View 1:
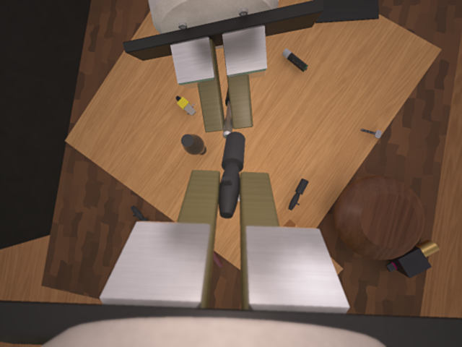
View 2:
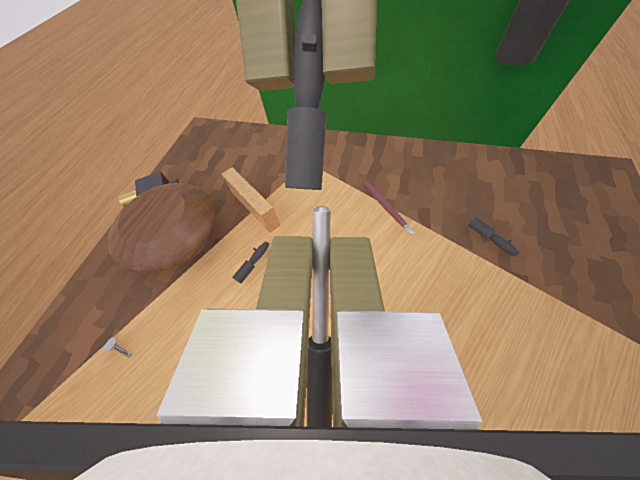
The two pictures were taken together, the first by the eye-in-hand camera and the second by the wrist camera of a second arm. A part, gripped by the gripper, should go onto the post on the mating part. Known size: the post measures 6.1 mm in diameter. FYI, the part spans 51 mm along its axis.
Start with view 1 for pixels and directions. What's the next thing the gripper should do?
Swing the part's back end 5° towards the camera, pivoting on its leading end. Shift the part 5.5 mm left and 2.3 mm away from the camera. Then guide it straight on.
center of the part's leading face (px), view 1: (235, 139)
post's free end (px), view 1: (227, 136)
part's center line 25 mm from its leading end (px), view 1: (231, 169)
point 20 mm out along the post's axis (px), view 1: (224, 156)
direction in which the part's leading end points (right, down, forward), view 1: [0.10, -0.75, 0.65]
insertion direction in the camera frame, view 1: [0.05, -0.70, 0.71]
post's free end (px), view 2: (321, 206)
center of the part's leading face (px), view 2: (303, 189)
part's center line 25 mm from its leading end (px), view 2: (307, 104)
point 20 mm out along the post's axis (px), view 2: (322, 141)
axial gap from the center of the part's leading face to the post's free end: 5.7 mm
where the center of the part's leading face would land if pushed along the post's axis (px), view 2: (303, 206)
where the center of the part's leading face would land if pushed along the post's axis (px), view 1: (236, 134)

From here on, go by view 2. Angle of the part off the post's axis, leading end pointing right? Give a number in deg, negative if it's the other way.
-3
